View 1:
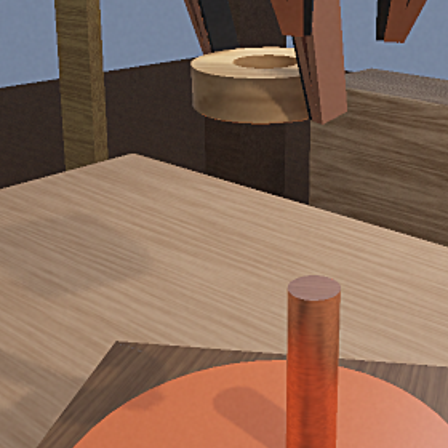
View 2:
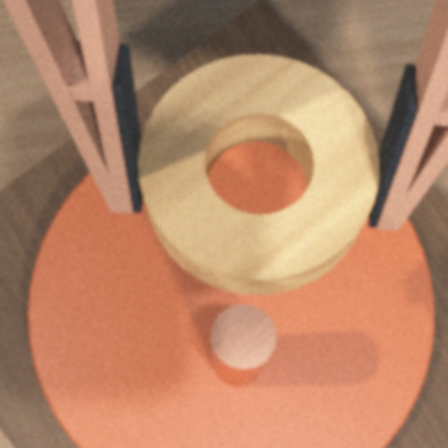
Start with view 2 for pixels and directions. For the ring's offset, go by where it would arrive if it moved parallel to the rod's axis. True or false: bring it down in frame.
True
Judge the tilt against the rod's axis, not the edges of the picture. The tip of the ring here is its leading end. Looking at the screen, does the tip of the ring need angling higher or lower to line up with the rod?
Higher
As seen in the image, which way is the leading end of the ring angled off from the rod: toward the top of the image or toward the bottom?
bottom
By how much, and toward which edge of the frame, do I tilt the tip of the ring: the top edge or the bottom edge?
2° toward the top edge
